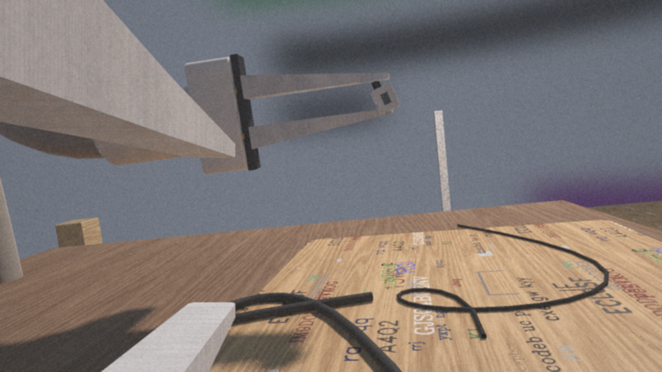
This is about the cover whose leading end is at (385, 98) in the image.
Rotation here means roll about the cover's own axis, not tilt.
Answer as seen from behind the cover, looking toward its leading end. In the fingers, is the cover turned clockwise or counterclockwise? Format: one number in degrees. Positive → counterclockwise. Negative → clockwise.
-18
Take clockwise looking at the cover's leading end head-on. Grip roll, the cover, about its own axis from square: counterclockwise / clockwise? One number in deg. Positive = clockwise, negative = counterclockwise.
-18
